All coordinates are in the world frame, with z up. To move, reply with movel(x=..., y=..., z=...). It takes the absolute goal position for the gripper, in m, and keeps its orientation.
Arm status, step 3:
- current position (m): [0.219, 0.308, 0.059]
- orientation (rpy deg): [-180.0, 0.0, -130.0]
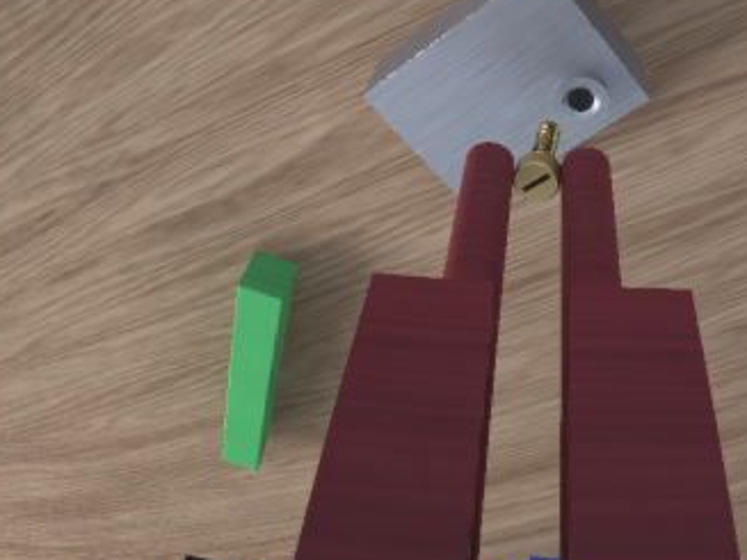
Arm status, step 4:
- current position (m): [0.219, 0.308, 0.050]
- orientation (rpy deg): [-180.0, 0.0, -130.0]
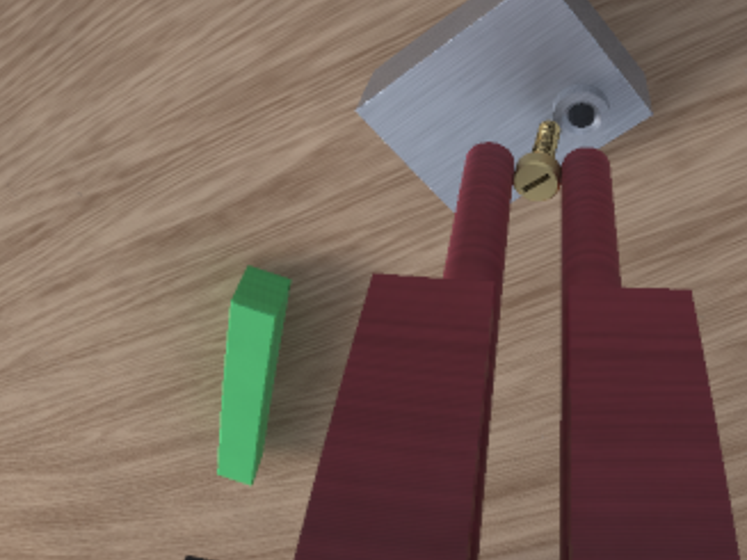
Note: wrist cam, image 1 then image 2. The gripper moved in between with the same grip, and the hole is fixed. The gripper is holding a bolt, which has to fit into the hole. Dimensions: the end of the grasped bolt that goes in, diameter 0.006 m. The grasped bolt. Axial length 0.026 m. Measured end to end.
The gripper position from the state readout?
[0.219, 0.308, 0.050]

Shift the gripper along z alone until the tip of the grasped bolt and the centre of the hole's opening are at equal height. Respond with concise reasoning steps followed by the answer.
Now at [0.219, 0.308, 0.050]
Move by [0.000, 0.000, -0.002]
x: 0.219 + 0.000 = 0.219
y: 0.308 + 0.000 = 0.308
z: 0.050 - 0.002 = 0.048
=> movel(x=0.219, y=0.308, z=0.048)

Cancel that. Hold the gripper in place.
movel(x=0.219, y=0.308, z=0.050)

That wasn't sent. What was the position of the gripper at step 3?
[0.219, 0.308, 0.059]
